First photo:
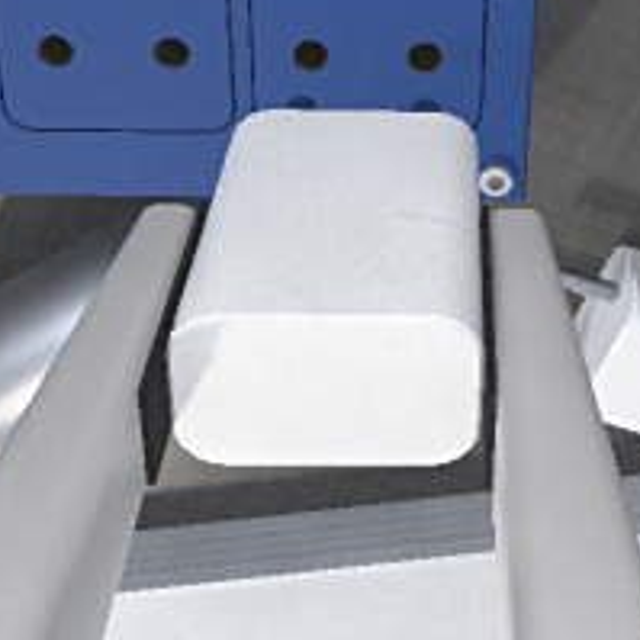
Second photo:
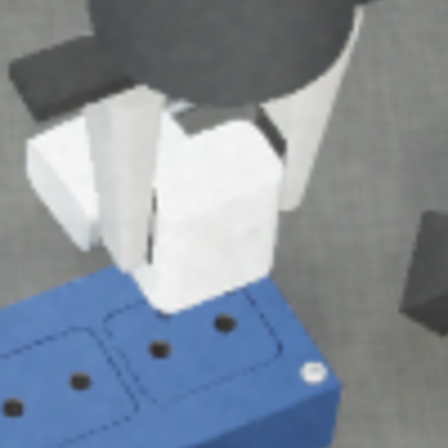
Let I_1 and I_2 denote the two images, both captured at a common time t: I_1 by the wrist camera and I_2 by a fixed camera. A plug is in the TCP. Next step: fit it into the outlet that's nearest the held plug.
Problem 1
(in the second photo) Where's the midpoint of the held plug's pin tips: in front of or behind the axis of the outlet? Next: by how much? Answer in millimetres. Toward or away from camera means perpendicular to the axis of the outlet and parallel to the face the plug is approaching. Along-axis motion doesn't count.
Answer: Behind, 0.4 mm
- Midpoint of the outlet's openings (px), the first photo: [368, 57]
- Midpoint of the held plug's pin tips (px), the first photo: [364, 106]
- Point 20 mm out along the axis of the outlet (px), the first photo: [359, 127]
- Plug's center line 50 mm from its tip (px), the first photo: [330, 363]
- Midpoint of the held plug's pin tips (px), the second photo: [196, 302]
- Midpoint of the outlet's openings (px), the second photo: [192, 336]
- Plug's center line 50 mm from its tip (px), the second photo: [207, 179]
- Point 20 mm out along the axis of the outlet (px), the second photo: [196, 291]
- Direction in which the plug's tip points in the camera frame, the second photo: [0.01, 0.61, 0.79]
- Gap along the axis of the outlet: 14.8 mm
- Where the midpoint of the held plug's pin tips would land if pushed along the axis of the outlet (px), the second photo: [193, 335]
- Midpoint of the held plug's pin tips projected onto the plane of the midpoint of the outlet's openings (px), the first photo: [370, 56]
